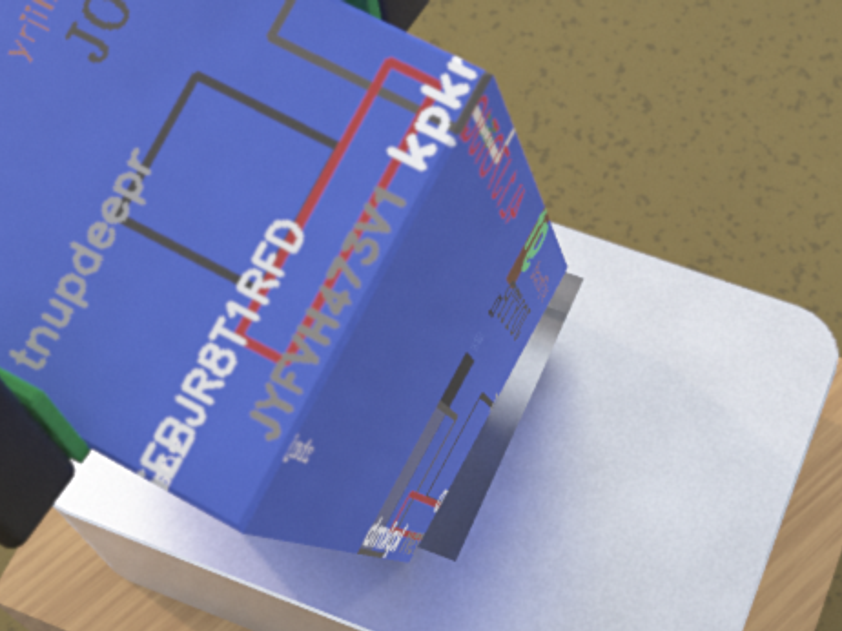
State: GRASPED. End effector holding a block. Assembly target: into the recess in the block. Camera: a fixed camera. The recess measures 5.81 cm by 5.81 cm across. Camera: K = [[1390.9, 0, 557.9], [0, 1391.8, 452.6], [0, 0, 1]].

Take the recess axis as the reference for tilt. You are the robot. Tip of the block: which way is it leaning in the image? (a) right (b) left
a
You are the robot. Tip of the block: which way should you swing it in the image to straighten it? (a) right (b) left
b
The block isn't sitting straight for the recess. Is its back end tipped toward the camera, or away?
Toward
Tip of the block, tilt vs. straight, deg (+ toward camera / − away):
-14.2°
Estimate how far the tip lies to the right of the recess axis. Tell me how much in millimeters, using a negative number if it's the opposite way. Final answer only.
-3.0
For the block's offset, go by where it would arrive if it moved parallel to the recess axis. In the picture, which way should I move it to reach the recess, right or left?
right
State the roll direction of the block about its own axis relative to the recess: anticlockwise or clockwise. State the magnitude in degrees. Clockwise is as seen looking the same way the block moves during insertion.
7.3 degrees clockwise
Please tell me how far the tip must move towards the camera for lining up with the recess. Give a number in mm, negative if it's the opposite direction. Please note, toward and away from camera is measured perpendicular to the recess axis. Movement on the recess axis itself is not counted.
-0.5
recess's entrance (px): (370,358)
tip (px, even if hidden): (346,339)
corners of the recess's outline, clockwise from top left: (295,178), (584,278), (455,561), (146,442)
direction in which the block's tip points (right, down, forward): [0.10, 0.11, 0.99]
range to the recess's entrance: 24.8 cm
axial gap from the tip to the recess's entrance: 9.7 mm
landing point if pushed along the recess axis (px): (354,365)
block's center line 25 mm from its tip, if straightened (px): (322,262)
